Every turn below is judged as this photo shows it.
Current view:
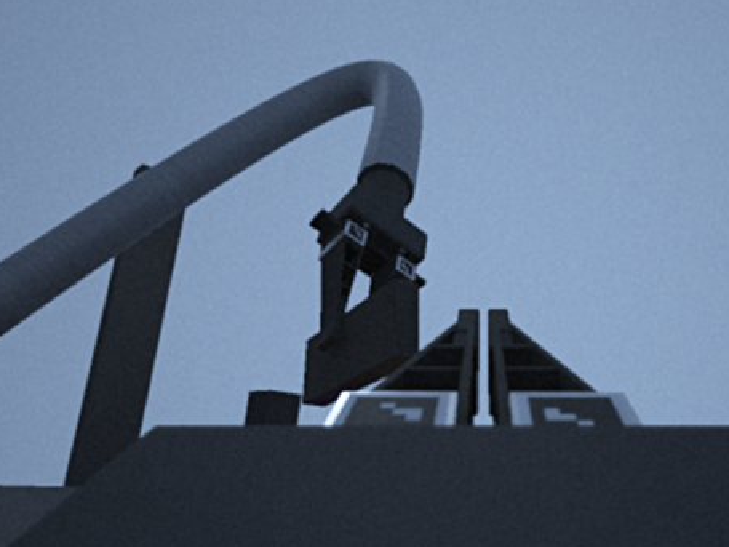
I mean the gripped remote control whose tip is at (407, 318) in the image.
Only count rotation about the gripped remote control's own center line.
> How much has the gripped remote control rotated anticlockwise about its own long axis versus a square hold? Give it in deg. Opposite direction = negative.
+18.3
